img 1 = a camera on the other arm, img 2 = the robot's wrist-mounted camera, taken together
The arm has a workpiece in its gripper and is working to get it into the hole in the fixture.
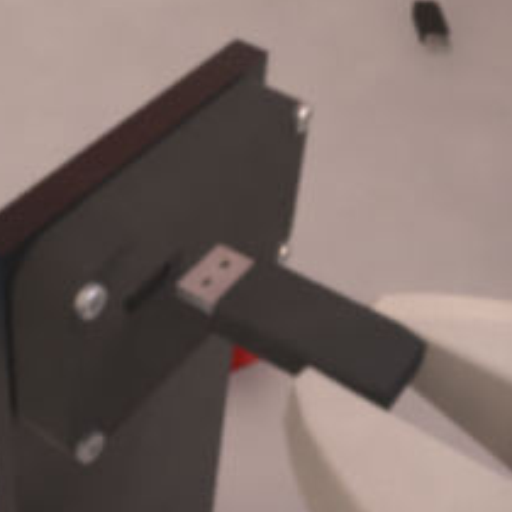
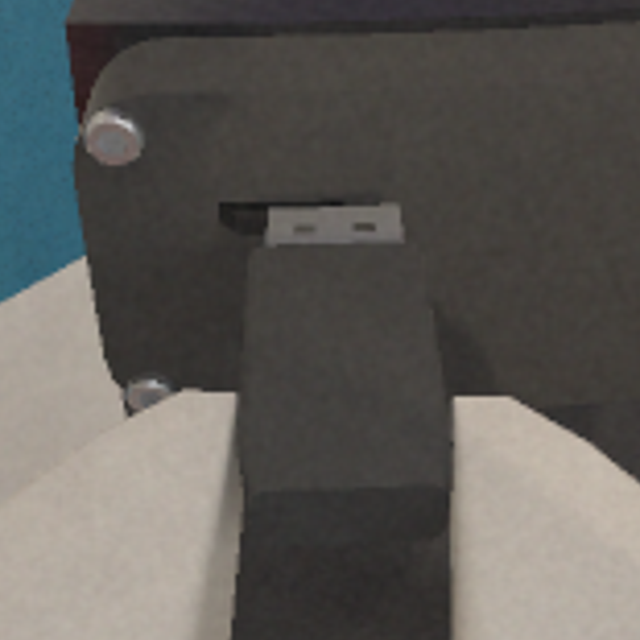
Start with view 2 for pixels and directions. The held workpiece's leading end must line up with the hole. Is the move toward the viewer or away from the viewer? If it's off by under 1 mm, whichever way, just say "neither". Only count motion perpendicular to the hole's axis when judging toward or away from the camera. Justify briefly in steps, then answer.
View 2: tip at (334, 222), hole at (282, 219)
View 1: tip at (196, 272), hole at (147, 289)
Let g be the gap along the axis, d the offset away from view 2's camera, and s the offset to the right in view 2
s ≈ 5.7 mm
In view 2 it looks 0.1 mm out along the axis: 0.6 g + 0.8 d - 0.03 s = 0.1
In view 1 it looks 6.4 mm out along the axis: 0.91 g + 0.31 d + 0.27 s = 6.4
Solving: g = 7.0 mm, d = -4.9 mm
Answer: Away
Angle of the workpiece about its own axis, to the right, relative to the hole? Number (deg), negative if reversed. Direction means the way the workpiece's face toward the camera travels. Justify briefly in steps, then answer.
Across its tip, its midline runs from (269, 224) to (399, 220)
Matched to the hole, that would run from (269, 224) to (399, 220)
So it's rolled about 0°
Answer: 0
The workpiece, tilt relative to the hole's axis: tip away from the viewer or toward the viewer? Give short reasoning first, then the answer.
If it were straight, the workpiece would be seen about 37° from end-on
It's seen about 35° from end-on
Its tail end leans 37 - 35 = 2° toward the viewer, so its tip points away from the viewer
Answer: Away
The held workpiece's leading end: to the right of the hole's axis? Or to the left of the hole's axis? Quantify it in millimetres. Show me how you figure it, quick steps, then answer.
Tip at (334, 222), hole at (282, 219)
Gap along the axis ≈ 6.9 mm
Pushed straight in, it lands at (333, 186)
Its miss has a component of 50.3 px to the right
Scale that way ≈ 8.81 px/mm
Offset = 50.3 / 8.81 = 5.7 mm
Answer: Right, 5.7 mm
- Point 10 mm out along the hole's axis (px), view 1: (190, 314)
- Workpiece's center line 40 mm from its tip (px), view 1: (389, 371)
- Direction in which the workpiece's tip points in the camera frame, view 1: [-0.79, -0.36, 0.50]
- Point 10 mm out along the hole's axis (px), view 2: (280, 272)
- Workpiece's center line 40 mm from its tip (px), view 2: (347, 491)
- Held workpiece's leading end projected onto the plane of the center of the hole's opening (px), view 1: (167, 256)
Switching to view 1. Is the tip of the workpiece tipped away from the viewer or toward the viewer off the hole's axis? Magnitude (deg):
Away, 1 deg
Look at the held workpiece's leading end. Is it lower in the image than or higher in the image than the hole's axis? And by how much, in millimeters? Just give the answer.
Higher, 7.5 mm
